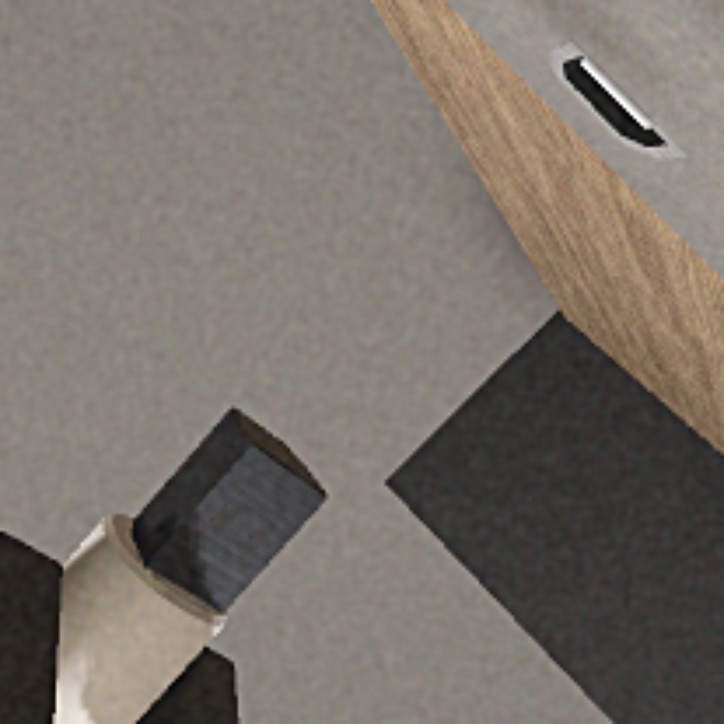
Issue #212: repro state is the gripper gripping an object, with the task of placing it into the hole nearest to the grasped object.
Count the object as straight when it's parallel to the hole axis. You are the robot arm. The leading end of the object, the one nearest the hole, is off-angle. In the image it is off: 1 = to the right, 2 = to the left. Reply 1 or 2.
2
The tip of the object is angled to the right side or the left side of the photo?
It is angled to the left side.
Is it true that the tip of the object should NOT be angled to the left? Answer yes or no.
yes
